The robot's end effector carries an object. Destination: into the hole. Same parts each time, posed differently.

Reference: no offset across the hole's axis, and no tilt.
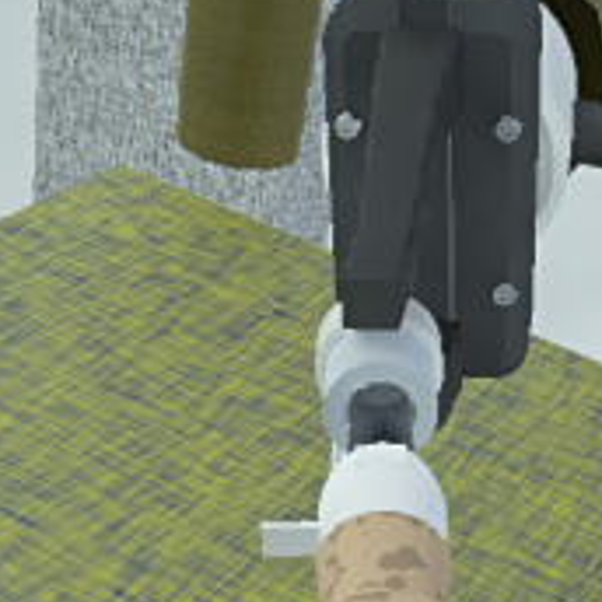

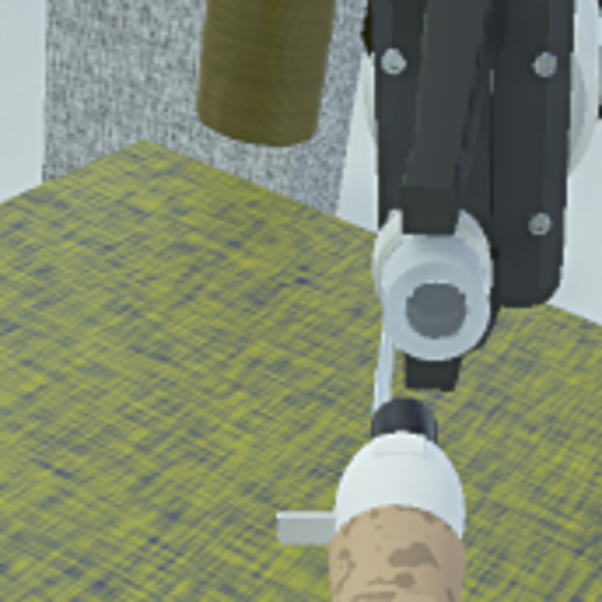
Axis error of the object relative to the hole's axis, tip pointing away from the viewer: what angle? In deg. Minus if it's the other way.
-2
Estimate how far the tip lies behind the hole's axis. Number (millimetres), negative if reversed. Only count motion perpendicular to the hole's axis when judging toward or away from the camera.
3
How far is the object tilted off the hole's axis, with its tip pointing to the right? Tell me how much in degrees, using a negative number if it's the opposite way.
3
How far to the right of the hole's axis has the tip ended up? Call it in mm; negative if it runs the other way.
-6
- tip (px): (404, 424)
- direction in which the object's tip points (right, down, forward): [0.02, -0.60, 0.80]

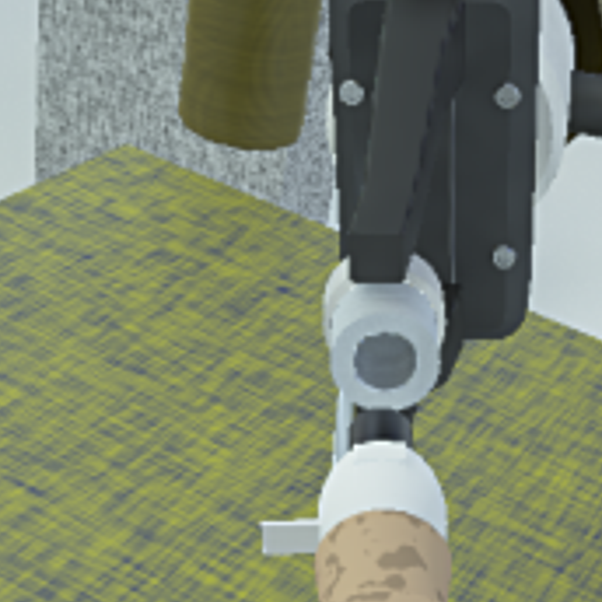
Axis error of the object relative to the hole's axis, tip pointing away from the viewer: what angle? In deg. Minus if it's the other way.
0
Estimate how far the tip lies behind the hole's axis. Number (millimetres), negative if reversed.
1
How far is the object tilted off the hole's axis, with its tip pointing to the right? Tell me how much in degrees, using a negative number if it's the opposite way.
0
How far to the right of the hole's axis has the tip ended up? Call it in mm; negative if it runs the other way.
-1
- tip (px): (380, 434)
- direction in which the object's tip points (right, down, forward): [-0.03, -0.58, 0.82]

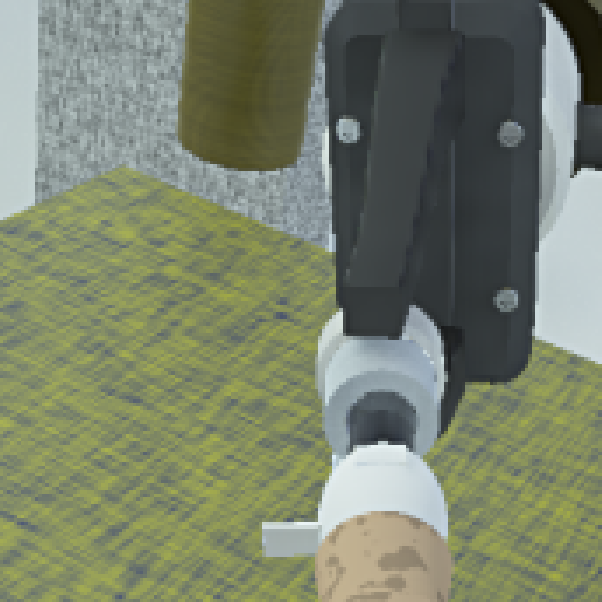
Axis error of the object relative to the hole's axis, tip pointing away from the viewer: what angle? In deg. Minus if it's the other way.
0
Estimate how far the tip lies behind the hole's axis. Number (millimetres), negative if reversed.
0
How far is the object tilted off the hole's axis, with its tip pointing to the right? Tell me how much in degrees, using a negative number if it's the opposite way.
0
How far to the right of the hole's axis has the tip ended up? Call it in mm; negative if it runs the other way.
0
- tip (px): (381, 437)
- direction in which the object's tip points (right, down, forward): [-0.03, -0.57, 0.82]

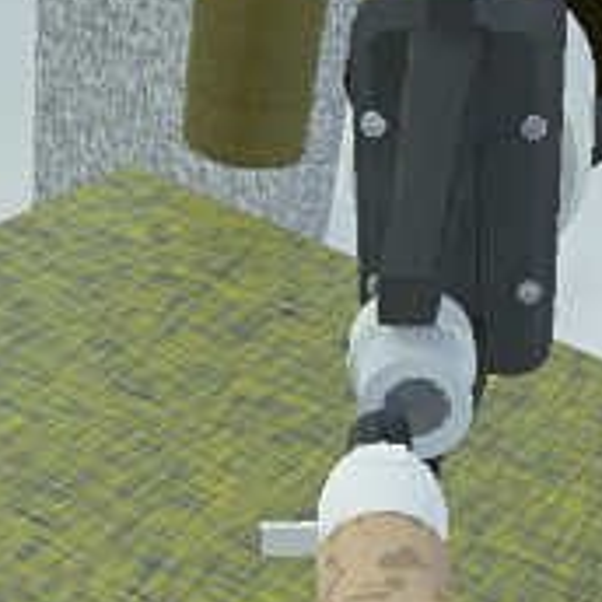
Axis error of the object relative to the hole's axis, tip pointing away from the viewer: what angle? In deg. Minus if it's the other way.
0
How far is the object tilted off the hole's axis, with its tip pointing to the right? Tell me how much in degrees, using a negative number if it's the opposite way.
0
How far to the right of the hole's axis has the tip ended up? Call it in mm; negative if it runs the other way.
-5
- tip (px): (380, 437)
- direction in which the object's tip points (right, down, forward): [-0.03, -0.57, 0.82]

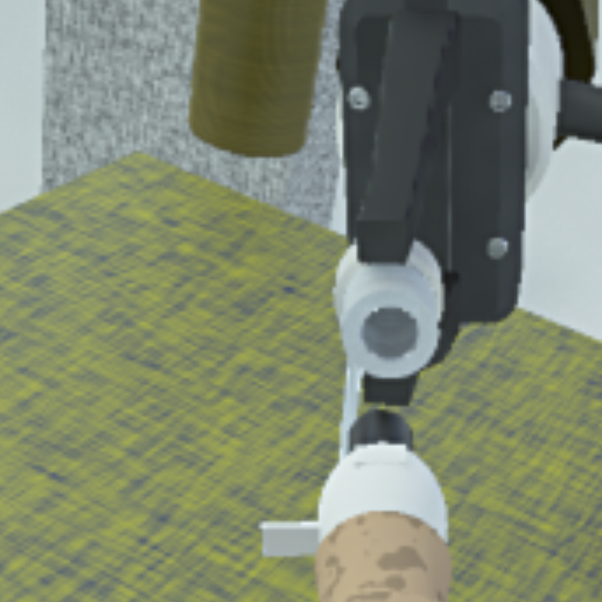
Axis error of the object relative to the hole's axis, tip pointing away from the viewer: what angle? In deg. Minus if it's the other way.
0
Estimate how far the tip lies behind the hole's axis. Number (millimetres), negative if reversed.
-8
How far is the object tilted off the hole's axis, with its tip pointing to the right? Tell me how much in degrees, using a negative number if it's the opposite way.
0
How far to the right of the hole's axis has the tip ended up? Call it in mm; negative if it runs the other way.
-2
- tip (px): (380, 437)
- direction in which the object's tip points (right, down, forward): [-0.03, -0.57, 0.82]

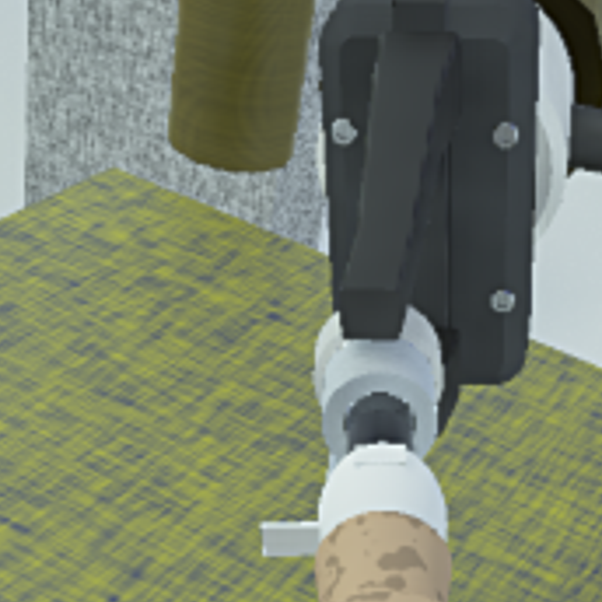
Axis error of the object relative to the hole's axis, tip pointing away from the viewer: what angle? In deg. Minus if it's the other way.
0
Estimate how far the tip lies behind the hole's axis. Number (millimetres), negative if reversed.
0
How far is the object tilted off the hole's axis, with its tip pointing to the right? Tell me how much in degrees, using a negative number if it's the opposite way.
0
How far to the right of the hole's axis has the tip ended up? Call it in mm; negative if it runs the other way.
0
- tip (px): (380, 437)
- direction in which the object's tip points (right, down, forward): [-0.03, -0.57, 0.82]

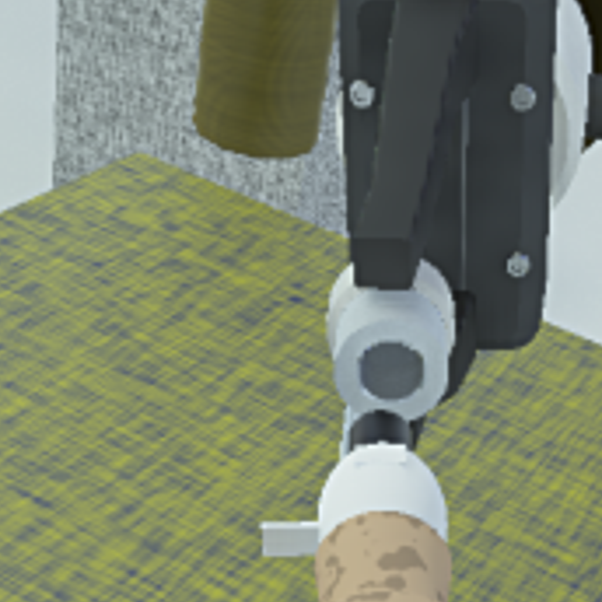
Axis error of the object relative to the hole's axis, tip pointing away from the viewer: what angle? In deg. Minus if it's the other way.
0
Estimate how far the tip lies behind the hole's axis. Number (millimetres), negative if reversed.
5
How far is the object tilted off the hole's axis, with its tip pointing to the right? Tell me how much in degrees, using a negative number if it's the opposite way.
-1
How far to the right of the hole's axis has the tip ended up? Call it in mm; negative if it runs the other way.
-2
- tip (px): (380, 437)
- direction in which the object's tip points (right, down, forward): [-0.03, -0.57, 0.82]
